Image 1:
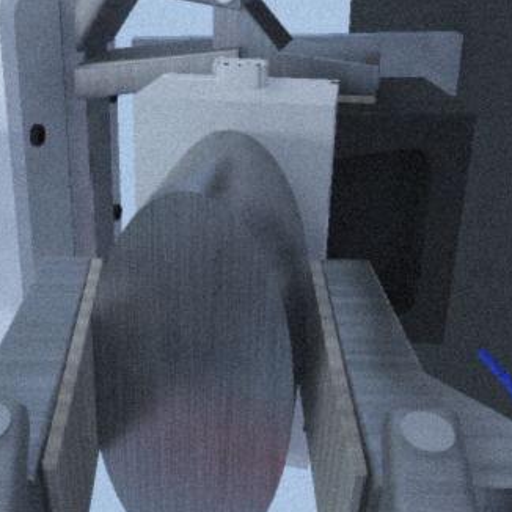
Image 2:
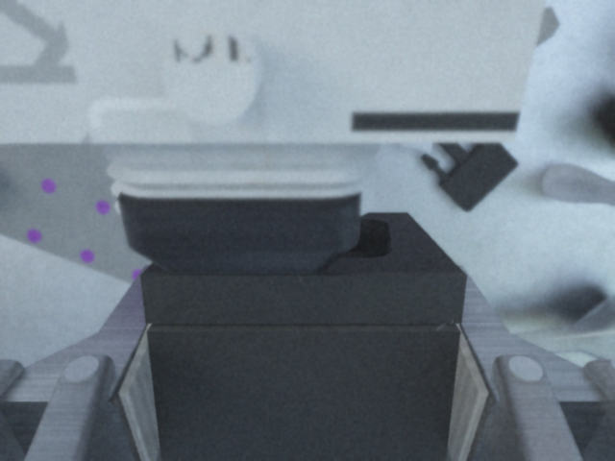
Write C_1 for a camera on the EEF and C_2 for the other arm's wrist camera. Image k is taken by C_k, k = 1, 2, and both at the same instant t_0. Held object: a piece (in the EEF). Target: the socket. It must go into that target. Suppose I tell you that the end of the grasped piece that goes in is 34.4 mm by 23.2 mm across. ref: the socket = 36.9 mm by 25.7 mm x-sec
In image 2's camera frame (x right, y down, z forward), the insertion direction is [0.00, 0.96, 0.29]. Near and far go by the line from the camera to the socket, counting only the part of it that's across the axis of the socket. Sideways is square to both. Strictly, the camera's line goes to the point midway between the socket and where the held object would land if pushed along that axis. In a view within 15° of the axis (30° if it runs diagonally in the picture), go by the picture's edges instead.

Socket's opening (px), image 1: (360, 235)
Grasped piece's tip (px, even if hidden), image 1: (259, 208)
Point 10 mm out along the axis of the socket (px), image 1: (371, 255)
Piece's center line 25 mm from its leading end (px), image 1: (238, 262)
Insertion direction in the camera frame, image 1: [0.03, -0.35, 0.94]
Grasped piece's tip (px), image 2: (251, 241)
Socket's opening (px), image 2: (303, 235)
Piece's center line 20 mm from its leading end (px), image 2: (242, 103)
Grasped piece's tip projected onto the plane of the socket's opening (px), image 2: (253, 276)
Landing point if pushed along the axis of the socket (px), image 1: (257, 198)
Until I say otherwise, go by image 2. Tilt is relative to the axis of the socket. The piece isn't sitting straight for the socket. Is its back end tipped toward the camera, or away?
Toward
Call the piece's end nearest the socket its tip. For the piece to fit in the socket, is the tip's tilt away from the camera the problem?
Yes
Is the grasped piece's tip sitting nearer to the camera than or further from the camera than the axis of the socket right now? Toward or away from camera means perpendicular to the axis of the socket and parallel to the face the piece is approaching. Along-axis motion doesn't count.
Nearer
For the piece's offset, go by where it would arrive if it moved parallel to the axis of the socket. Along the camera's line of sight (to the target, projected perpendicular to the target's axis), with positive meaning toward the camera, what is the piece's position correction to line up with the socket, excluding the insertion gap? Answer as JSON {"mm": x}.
{"mm": -20.8}
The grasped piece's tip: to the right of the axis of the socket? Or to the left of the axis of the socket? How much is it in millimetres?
8.8 mm left
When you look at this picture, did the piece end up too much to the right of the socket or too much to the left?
left
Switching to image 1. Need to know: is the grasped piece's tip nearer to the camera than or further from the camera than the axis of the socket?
Nearer
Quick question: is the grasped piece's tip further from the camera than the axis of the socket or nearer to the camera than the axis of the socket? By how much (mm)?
14.8 mm nearer
